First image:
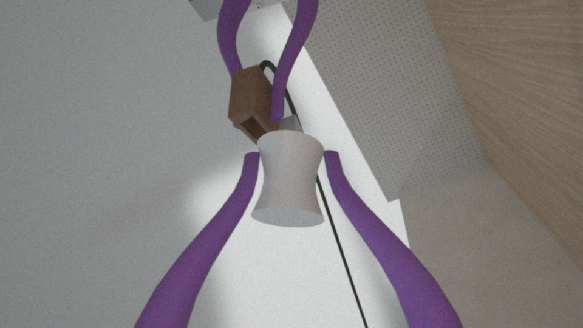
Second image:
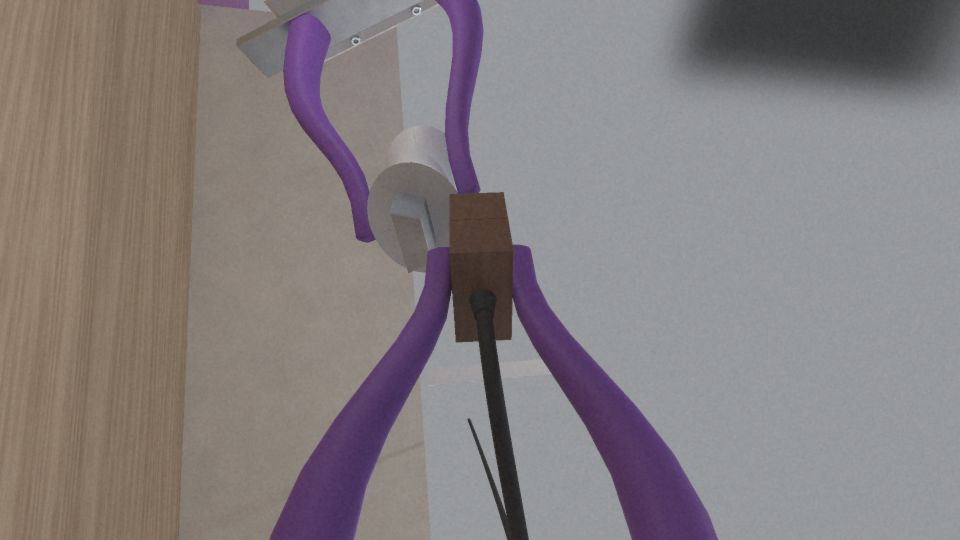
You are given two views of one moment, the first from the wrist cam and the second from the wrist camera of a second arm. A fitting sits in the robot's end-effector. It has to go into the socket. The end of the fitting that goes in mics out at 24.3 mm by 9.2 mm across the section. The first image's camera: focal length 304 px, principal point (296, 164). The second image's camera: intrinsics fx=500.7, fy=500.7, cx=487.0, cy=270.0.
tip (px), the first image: (292, 126)
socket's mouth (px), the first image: (255, 130)
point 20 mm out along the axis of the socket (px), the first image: (253, 162)
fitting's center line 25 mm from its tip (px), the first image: (290, 169)
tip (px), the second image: (412, 242)
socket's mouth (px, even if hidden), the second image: (477, 236)
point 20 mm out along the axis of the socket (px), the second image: (475, 205)
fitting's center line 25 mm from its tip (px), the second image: (421, 207)
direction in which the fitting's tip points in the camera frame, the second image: [-0.01, 0.57, -0.82]
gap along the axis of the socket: 1 mm
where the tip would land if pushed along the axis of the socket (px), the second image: (412, 245)
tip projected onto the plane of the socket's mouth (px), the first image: (292, 124)

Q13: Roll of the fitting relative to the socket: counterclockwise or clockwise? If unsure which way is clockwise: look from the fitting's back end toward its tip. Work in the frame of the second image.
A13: clockwise

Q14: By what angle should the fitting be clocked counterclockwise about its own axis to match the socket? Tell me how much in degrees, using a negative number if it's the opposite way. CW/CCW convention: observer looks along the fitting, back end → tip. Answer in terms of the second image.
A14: 8.2

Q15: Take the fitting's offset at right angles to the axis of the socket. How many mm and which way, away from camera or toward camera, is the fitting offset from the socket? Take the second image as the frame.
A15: 4 mm away from the camera.

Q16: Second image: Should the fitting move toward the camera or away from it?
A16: toward

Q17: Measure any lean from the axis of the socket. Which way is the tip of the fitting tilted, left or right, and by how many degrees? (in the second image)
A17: Left, 3.8 degrees

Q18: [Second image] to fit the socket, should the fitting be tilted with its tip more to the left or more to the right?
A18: right

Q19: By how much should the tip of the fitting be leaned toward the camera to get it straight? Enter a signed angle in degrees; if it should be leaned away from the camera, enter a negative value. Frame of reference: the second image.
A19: -2.4°

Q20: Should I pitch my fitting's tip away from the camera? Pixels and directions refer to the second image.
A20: Yes.

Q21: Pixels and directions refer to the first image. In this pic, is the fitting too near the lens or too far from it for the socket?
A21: Too near

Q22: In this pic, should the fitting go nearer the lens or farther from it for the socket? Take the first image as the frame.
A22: Farther
